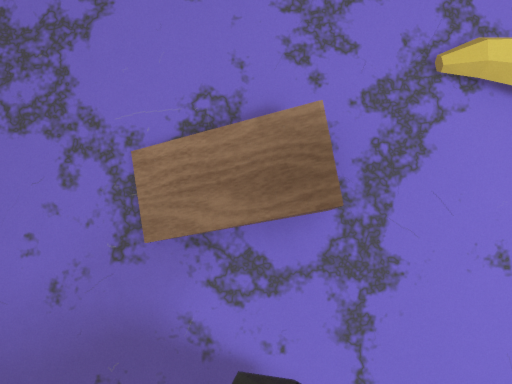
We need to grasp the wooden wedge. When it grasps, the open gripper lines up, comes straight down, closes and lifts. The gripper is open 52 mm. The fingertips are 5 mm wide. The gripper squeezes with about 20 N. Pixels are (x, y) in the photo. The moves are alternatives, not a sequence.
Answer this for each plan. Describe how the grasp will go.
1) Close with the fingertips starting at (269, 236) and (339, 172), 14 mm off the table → It slips out as the fingers close.
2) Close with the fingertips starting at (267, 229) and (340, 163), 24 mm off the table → It slips out as the fingers close.
